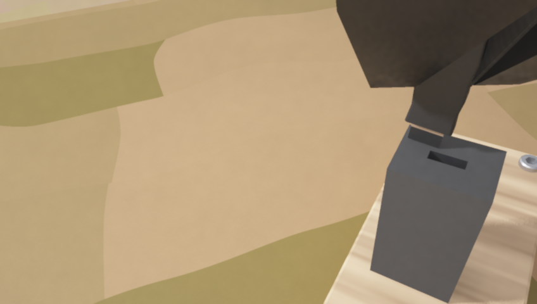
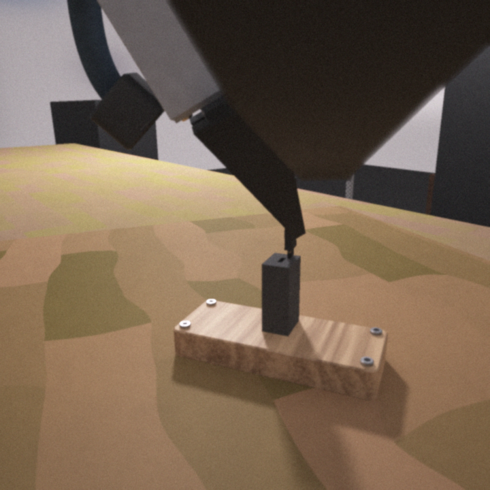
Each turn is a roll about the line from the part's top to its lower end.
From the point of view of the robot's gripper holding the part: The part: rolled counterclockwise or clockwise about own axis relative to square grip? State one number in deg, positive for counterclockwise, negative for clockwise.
-31.0
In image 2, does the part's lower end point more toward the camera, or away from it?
away
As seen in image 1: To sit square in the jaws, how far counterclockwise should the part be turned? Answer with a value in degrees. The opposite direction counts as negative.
+31.0
